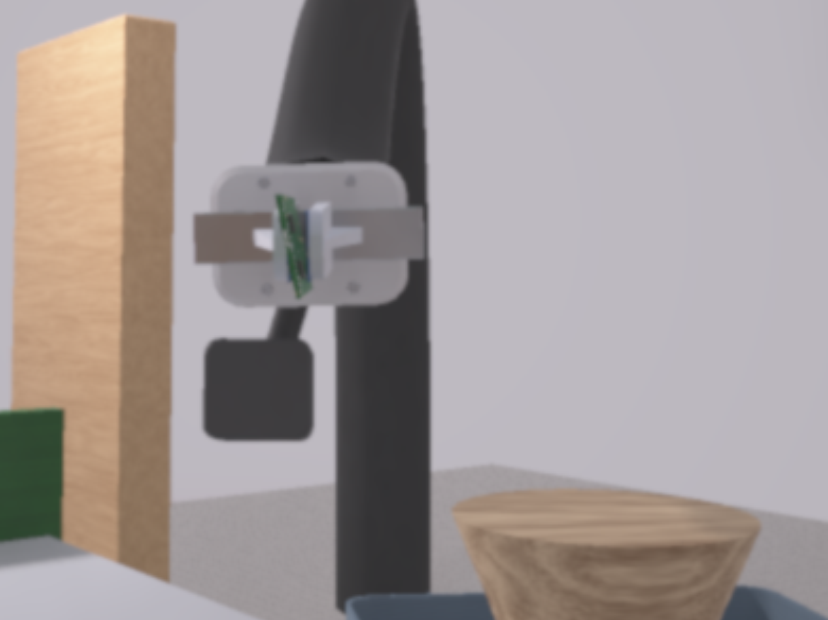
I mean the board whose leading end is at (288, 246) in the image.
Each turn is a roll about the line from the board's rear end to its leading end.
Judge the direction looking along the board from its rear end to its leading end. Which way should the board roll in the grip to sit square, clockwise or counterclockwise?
Counterclockwise
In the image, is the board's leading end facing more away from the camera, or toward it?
Toward
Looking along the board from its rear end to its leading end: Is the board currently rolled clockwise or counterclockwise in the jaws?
Clockwise
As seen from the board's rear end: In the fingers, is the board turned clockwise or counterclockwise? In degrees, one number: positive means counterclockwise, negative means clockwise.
-10
